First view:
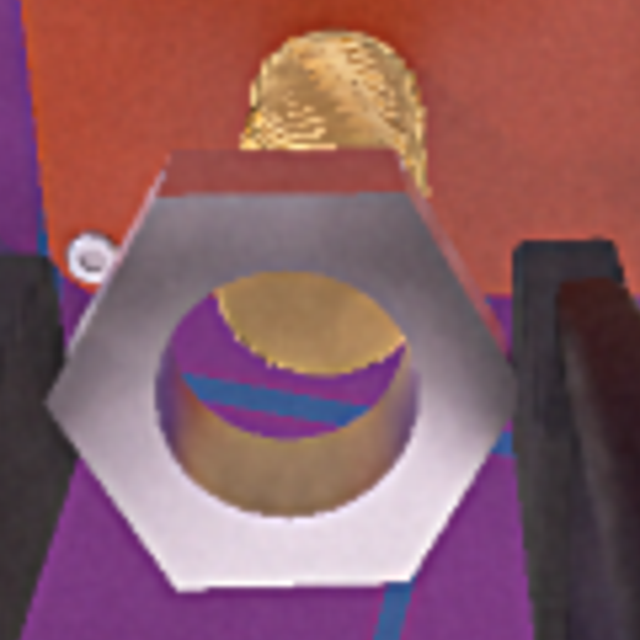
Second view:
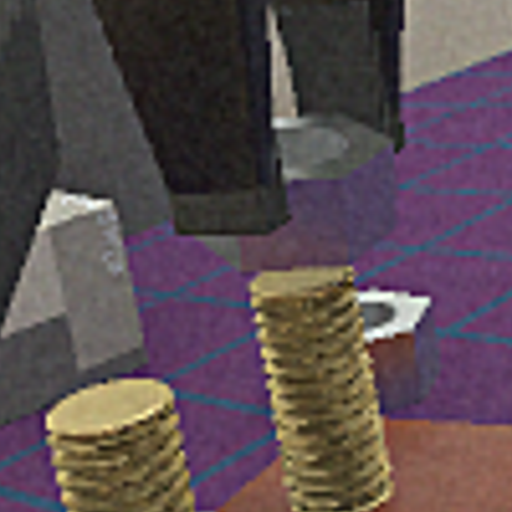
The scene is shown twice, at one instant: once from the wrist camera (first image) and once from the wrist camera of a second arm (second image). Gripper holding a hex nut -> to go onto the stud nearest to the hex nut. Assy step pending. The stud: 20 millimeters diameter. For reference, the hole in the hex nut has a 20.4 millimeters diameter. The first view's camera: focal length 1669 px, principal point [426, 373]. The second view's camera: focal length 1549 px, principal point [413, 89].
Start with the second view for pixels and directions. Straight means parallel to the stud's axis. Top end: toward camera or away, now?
toward

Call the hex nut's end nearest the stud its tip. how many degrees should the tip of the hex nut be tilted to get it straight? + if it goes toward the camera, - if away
+9°

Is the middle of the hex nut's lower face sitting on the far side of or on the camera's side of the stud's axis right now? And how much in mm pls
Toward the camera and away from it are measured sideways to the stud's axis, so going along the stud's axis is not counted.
Far side, 2.4 mm

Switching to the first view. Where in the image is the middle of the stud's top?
[320, 286]

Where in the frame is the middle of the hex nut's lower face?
[289, 330]

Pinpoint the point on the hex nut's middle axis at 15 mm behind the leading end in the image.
[287, 389]

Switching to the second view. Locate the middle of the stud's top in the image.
[300, 275]

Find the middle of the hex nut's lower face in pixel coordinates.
[297, 233]

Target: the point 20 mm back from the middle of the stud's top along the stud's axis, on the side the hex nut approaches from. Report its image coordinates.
[280, 169]

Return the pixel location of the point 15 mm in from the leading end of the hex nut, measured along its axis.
[292, 157]

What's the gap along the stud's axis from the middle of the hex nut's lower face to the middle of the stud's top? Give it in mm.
7.1 mm

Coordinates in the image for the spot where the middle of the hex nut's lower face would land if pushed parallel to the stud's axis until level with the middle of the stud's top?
[303, 270]

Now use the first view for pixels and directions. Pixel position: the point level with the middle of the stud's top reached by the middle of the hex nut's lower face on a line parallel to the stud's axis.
[294, 293]
